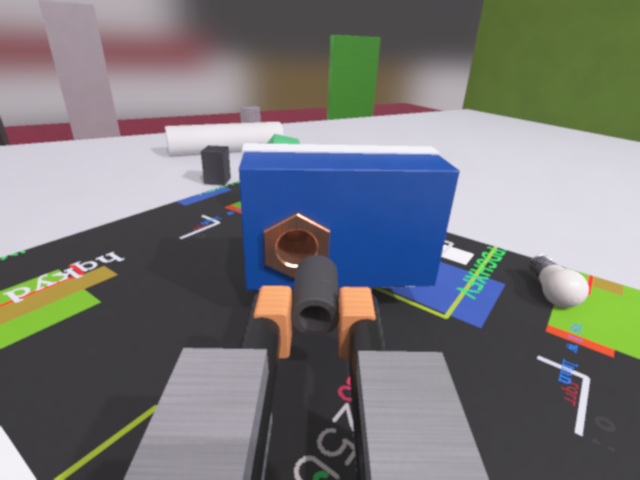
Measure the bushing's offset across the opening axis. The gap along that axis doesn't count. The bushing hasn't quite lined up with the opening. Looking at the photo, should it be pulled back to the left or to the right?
It should be pulled back to the left.
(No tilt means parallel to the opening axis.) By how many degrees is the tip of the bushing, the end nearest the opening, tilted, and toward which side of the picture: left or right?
6° to the right
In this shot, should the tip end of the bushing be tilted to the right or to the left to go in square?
It should be tilted to the left.
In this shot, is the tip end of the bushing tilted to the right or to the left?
It's tilted to the right.
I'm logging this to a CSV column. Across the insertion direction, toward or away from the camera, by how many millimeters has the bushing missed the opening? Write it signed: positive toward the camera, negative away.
-5.2
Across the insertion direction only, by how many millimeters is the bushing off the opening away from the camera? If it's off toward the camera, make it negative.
+5.2 mm
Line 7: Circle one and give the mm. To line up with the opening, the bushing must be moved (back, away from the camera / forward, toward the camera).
Forward, toward the camera, 5.2 mm
